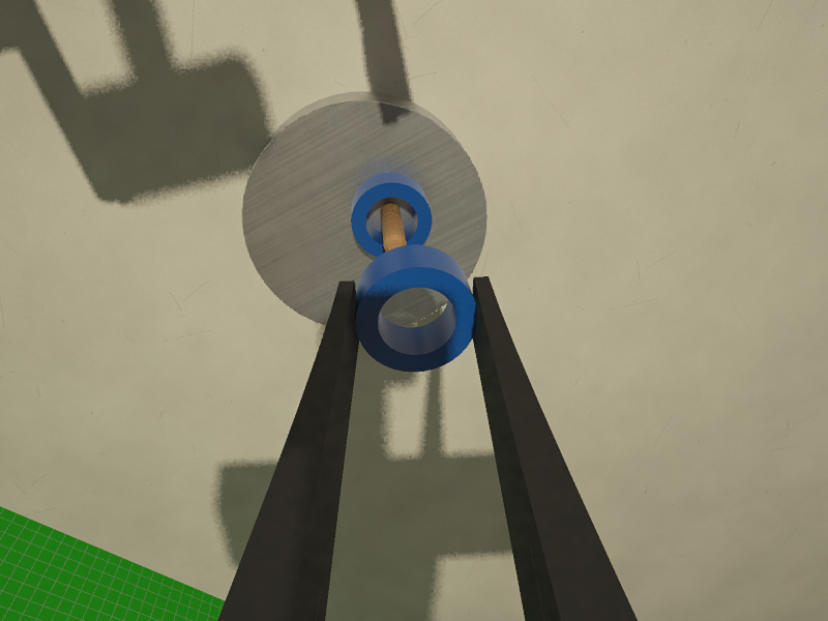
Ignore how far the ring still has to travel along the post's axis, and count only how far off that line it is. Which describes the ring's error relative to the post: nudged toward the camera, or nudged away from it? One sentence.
It's nudged toward the camera.
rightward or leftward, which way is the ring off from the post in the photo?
rightward
